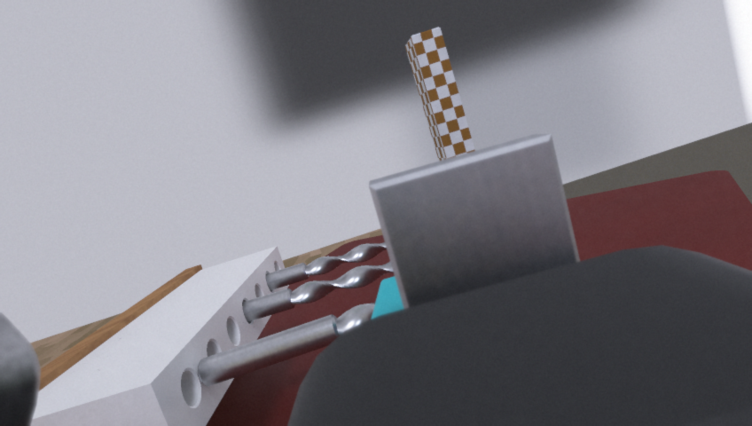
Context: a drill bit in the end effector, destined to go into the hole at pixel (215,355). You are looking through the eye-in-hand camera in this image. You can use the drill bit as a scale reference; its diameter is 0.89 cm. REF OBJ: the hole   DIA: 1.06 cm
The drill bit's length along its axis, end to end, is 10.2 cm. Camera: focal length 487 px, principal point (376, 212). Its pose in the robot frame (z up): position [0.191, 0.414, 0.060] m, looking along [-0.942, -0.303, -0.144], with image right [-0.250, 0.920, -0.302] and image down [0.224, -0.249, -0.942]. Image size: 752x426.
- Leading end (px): (203, 373)
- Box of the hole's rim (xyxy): [207, 340, 222, 371]
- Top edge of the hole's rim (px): (211, 340)
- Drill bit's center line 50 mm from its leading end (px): (351, 322)
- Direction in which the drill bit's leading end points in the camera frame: [-0.95, 0.33, 0.01]
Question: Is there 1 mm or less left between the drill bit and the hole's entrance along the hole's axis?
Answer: Yes
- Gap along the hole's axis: 0.3 mm
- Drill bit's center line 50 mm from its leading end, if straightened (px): (352, 328)
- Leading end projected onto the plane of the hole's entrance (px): (202, 373)
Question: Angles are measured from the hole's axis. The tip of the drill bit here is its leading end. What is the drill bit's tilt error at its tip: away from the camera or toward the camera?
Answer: The tip is off by 2° toward the camera.
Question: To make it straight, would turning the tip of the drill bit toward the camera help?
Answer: No
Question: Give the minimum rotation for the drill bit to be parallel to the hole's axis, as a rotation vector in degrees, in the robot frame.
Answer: [-1, 0, -2]
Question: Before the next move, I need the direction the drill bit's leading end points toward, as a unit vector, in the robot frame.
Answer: [0.30, -0.95, -0.02]
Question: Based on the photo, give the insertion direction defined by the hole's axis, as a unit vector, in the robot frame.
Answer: [0.26, -0.97, 0.00]
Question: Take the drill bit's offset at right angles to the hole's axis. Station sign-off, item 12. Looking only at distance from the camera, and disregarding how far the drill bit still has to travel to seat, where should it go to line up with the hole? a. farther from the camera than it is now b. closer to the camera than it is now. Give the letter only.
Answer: a
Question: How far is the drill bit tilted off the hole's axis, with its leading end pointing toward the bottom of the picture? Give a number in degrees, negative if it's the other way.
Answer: +2
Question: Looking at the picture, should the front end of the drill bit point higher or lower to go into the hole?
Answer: higher
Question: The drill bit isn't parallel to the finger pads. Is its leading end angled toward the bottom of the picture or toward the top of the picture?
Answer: Down
